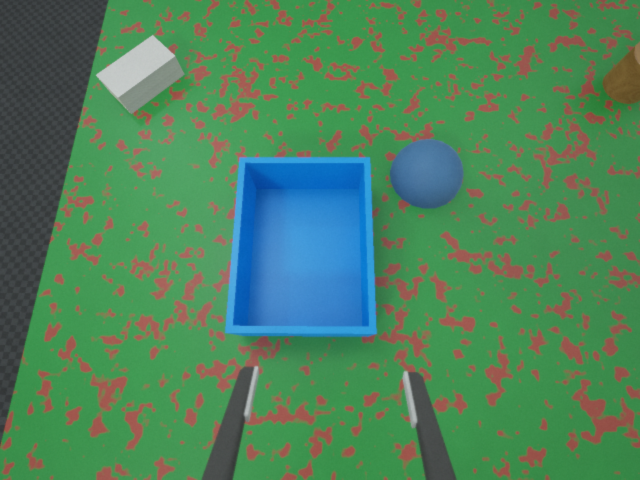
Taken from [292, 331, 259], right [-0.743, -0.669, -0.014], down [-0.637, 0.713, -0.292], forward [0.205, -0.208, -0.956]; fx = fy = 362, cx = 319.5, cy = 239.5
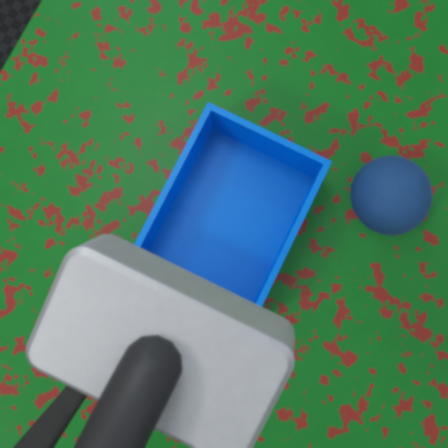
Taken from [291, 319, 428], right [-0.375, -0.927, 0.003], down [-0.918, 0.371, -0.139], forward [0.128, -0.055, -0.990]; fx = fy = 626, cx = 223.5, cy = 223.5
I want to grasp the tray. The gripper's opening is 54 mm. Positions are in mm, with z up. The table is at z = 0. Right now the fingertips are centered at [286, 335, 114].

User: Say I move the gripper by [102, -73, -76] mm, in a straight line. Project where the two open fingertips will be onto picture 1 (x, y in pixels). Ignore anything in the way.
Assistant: [247, 172] and [327, 173]

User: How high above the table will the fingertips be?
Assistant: 38 mm

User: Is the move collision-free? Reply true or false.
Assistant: false

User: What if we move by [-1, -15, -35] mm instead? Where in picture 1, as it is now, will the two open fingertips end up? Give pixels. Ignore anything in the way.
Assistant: [295, 342] and [409, 346]

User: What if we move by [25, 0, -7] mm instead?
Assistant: [218, 324] and [350, 328]
